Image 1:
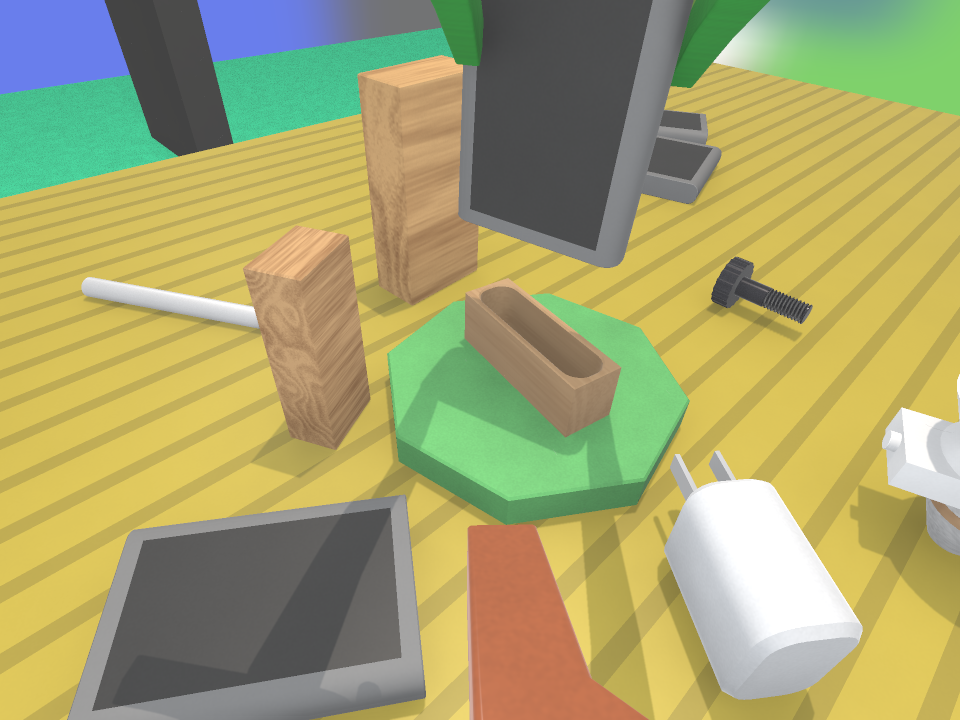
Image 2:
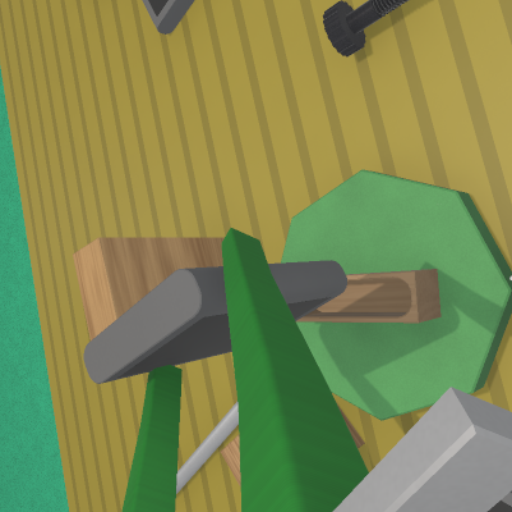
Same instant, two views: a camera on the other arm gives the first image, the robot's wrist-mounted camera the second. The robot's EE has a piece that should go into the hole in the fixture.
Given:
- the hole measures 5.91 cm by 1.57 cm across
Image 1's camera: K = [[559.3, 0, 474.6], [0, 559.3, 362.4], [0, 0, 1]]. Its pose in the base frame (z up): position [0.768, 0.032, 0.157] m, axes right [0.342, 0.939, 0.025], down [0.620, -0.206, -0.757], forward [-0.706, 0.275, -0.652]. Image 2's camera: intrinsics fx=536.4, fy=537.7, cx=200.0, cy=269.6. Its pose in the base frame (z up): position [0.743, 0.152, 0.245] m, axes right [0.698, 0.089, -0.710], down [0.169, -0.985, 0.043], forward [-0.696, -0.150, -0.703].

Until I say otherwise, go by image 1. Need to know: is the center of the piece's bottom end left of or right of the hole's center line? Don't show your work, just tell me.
left
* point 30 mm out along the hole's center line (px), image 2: [304, 305]
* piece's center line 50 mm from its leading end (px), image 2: [203, 320]
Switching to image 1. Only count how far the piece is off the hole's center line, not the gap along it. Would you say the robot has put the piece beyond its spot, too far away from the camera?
Yes
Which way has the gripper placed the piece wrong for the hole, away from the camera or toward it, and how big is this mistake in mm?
Away from the camera, 3.8 mm.
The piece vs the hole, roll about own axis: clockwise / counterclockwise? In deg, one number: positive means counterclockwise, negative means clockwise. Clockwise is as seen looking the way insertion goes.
26
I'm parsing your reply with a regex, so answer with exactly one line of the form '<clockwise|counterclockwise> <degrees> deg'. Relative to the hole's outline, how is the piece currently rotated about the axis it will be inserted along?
counterclockwise 26 deg
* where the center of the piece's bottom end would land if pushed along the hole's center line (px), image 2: [333, 299]
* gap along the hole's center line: 33.9 mm
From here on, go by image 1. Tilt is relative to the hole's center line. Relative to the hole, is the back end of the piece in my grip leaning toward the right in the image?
Yes
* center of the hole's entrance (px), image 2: [343, 299]
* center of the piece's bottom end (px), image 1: [537, 234]
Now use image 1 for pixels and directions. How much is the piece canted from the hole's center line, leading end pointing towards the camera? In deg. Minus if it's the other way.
-2
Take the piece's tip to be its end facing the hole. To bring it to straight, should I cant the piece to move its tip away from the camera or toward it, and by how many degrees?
Tip toward the camera, 2°
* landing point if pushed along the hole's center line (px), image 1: [528, 318]
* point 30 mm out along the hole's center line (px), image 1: [546, 251]
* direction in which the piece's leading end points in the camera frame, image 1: [-0.05, 0.73, 0.68]
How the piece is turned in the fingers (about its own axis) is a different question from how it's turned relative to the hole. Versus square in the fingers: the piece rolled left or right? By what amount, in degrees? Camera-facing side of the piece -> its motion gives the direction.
left, 22°
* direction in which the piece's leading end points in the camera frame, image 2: [0.68, -0.04, 0.74]
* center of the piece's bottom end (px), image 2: [287, 306]
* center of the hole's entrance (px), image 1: [537, 326]
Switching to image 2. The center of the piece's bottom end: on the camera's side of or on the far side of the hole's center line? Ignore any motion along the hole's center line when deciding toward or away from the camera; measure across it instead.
far side
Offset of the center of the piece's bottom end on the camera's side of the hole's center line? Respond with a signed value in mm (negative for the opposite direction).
-5.1
